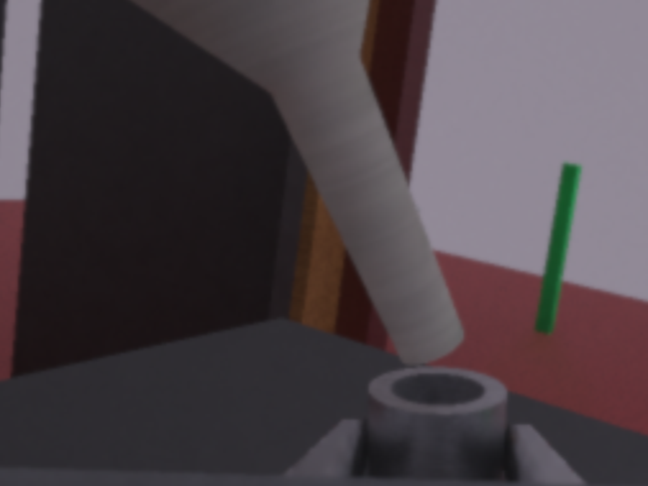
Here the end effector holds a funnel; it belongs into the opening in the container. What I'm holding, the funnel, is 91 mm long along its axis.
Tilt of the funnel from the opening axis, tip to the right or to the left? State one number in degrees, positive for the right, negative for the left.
+23.1
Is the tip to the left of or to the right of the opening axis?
left
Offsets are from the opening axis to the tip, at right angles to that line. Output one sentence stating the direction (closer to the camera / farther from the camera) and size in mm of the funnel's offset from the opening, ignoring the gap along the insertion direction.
The funnel is 3 mm farther from the camera.
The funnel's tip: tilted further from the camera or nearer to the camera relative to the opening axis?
further
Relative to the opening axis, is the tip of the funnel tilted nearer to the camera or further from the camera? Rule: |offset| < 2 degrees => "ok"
further
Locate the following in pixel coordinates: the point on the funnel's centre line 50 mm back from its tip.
(298, 35)
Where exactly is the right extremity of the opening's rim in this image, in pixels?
(485, 389)
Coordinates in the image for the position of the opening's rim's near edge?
(437, 405)
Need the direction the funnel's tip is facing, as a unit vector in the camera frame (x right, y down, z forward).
[0.36, 0.89, 0.28]
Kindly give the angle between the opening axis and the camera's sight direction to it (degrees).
70.8 degrees
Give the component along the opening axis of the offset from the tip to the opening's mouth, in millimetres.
6 mm
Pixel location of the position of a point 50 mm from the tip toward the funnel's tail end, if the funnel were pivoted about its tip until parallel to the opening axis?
(443, 13)
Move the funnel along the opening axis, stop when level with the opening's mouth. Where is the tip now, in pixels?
(431, 382)
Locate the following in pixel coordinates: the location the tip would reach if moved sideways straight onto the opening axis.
(439, 350)
